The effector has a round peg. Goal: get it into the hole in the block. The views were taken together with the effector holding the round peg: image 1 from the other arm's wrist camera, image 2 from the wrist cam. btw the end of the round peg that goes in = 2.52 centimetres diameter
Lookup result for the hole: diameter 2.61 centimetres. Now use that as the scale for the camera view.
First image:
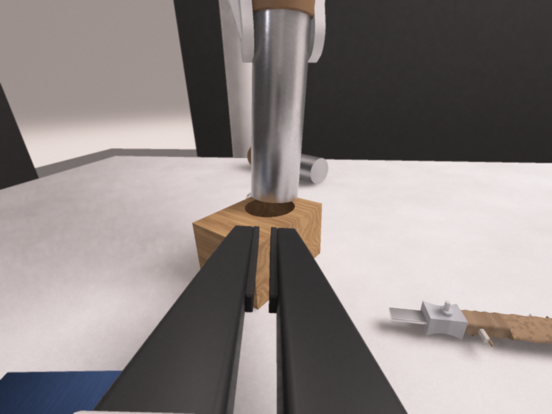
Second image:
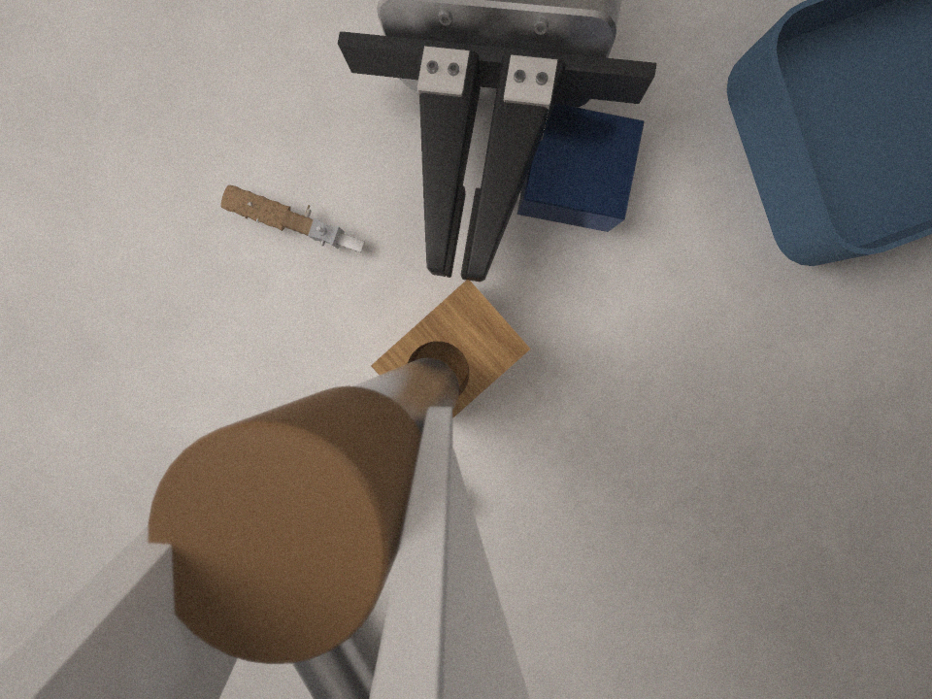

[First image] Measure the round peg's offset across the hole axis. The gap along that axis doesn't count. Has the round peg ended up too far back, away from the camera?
Yes
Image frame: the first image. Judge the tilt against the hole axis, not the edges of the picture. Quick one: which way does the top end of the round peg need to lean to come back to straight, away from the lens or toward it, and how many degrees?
Toward the lens, 2°
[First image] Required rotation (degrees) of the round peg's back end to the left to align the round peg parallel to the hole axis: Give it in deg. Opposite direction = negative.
4
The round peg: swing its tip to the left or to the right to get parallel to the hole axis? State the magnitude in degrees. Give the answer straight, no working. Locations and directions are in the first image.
right, 4°
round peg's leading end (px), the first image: (274, 194)
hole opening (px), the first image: (269, 206)
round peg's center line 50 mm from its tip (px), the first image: (278, 93)
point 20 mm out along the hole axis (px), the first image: (268, 169)
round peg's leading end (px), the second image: (428, 389)
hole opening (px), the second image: (437, 372)
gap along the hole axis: 3.9 mm
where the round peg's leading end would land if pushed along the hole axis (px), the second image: (428, 387)
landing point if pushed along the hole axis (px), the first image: (274, 201)
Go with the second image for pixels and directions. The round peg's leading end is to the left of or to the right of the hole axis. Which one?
left
